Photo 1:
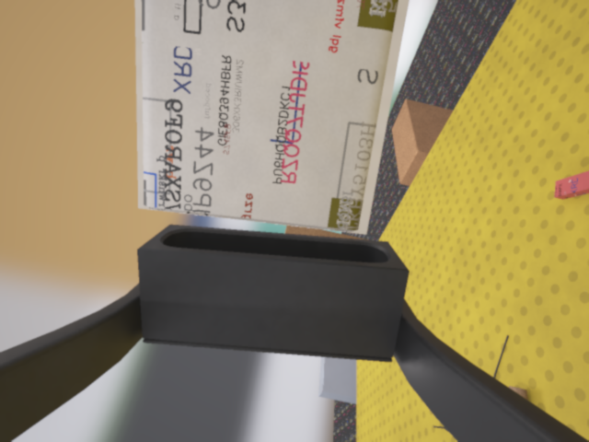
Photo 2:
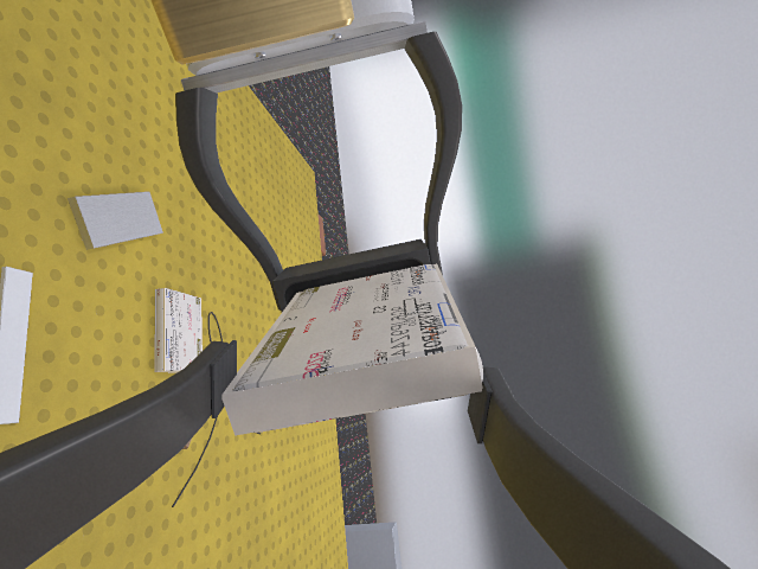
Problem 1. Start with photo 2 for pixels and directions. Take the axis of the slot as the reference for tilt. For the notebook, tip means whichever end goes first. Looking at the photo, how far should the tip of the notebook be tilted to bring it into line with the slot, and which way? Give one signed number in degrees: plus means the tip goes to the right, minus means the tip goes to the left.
-2°
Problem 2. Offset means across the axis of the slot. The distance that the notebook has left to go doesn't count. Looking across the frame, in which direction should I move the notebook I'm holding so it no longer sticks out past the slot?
To the left.
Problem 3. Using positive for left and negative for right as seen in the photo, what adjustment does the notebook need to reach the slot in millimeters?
+7.6 mm
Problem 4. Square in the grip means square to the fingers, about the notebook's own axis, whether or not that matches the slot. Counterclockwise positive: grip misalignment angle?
+18°
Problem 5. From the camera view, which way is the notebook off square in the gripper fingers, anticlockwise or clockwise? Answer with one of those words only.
anticlockwise
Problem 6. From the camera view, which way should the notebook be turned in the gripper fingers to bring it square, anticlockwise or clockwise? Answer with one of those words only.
clockwise
